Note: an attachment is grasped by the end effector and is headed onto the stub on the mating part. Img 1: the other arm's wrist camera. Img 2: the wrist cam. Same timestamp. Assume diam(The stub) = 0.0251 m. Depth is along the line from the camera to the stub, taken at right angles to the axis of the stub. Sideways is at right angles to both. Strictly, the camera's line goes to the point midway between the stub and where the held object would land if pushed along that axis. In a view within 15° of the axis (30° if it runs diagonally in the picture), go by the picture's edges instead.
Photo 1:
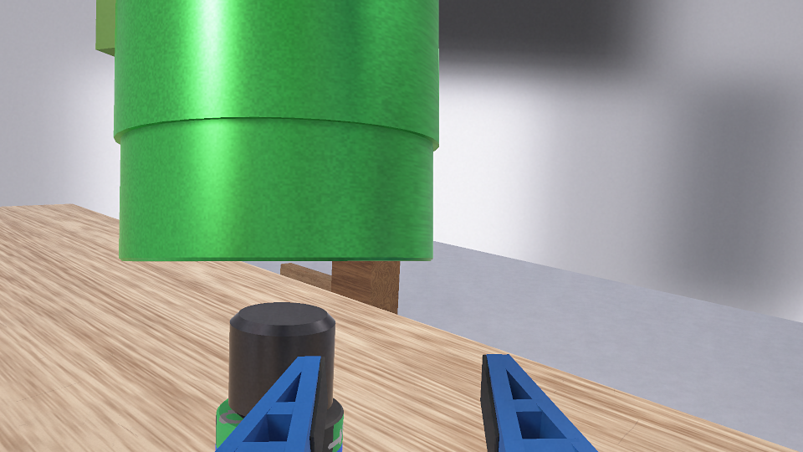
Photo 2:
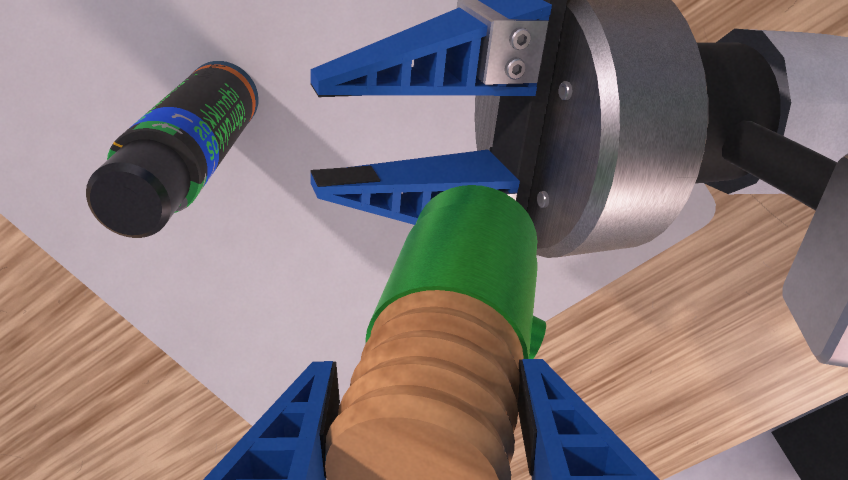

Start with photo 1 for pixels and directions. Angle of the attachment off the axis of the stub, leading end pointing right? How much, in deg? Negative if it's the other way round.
1.2
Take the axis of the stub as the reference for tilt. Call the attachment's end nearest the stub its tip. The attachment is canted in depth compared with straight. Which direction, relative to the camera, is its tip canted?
Toward the camera
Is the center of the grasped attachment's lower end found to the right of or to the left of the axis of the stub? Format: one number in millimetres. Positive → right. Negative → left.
-1
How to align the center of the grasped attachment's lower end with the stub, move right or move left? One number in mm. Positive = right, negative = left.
1
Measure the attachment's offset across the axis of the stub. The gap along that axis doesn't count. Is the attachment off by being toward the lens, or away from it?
Toward the lens, 102 mm.
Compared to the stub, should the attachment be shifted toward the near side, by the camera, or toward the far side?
Toward the far side, 102 mm.
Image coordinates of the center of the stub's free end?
[283, 313]
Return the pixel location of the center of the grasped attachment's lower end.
[281, 261]
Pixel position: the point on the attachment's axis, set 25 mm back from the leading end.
[282, 20]
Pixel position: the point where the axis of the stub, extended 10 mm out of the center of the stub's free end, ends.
[284, 272]
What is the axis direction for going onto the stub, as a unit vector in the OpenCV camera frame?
[-0.05, 0.99, 0.14]
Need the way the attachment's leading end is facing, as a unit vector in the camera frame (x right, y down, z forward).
[0.00, 1.00, -0.05]
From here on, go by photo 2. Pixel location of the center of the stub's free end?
[126, 204]
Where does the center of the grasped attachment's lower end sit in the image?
[475, 240]
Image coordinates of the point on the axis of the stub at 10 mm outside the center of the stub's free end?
[112, 218]
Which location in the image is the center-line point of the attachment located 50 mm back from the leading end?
[441, 368]
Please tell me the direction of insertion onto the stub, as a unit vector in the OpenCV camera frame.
[0.00, -0.48, 0.88]
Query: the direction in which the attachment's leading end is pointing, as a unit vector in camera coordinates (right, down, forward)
[0.19, -0.50, 0.85]
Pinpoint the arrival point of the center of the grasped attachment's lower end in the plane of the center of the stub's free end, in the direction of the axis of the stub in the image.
[467, 188]
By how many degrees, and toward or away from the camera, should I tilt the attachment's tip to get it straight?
6.3 degrees, away from the camera.
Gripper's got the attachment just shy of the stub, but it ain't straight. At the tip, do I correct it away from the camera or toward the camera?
Away
